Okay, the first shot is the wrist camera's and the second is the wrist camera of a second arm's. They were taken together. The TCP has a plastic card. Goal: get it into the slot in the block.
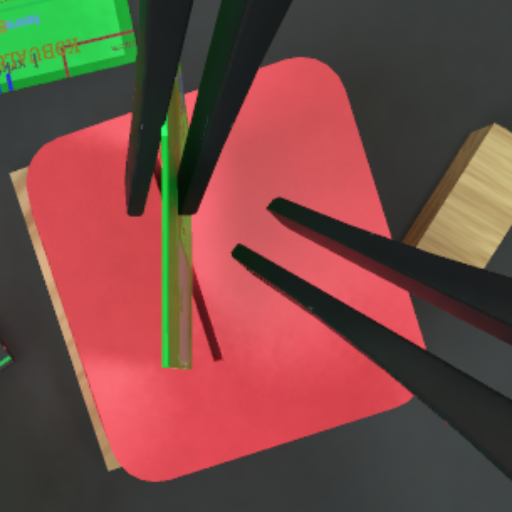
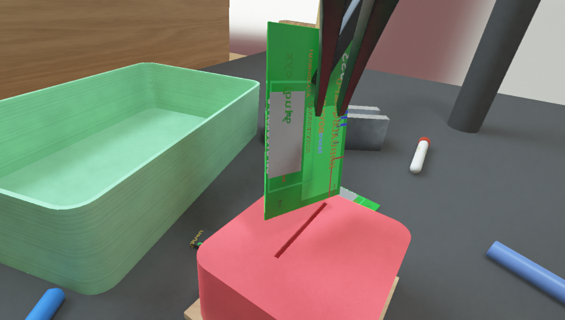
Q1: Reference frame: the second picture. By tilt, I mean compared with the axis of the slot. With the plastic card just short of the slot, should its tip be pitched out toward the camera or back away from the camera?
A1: Back away from the camera

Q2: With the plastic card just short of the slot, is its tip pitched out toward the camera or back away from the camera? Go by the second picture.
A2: Out toward the camera

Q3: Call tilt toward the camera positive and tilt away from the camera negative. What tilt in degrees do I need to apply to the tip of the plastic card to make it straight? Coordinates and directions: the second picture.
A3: -12°

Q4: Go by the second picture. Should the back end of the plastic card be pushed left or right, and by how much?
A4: Right, 6°

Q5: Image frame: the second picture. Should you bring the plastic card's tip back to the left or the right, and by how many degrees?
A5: The left, 6°

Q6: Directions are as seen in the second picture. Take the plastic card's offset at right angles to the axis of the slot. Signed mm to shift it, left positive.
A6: -1.3 mm

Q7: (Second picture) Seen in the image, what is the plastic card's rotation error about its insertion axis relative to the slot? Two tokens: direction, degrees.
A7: clockwise 18

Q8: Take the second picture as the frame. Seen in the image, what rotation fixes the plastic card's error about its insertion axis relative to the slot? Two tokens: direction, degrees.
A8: anticlockwise 18
